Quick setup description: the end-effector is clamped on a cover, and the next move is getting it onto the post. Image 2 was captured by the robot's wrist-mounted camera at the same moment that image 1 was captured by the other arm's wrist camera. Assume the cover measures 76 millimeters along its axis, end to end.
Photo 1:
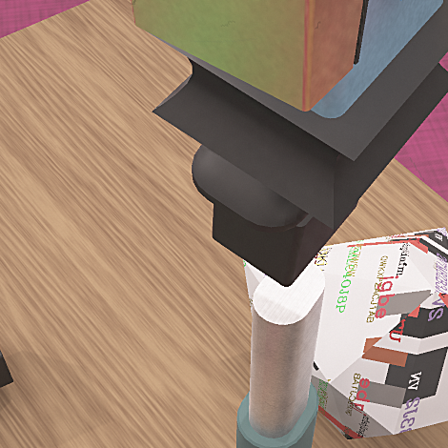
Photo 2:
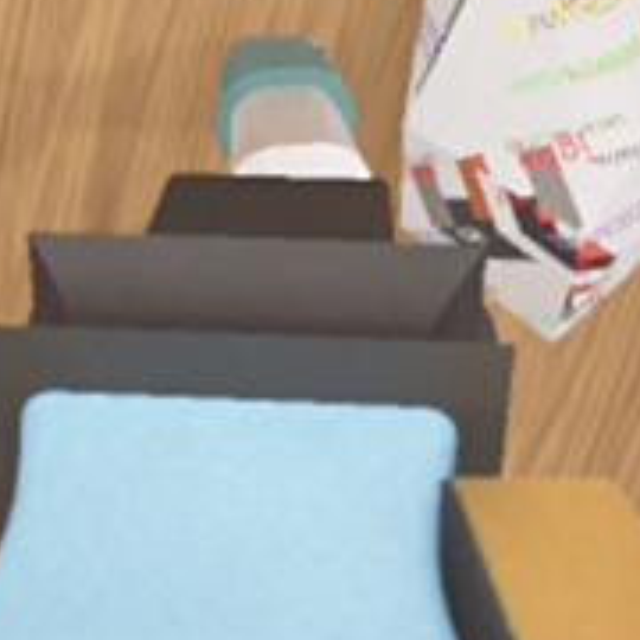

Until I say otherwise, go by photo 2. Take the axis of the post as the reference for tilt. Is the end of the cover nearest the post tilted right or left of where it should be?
right
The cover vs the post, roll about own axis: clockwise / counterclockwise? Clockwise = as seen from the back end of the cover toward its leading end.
Clockwise
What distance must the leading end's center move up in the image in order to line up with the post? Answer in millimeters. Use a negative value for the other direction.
0.1
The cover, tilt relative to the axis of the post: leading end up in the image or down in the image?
Up
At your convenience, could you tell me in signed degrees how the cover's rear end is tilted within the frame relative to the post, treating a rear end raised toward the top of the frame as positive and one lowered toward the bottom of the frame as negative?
-7°
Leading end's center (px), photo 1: (285, 220)
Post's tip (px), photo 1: (289, 290)
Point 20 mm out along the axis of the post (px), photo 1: (295, 229)
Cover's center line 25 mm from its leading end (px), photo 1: (302, 135)
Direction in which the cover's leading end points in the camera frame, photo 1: [-0.08, 0.47, 0.88]
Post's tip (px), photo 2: (300, 193)
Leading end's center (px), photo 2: (276, 251)
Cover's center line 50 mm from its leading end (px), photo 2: (236, 536)
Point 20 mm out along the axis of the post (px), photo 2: (309, 234)
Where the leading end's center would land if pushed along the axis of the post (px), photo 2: (270, 193)
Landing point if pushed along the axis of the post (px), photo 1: (279, 302)
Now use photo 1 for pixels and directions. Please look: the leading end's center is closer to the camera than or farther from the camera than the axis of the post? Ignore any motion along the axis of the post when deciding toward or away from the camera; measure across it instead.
Closer
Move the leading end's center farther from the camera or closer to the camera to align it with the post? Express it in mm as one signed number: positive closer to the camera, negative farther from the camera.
-3.4
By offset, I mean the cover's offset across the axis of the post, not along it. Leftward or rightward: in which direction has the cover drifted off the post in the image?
Leftward
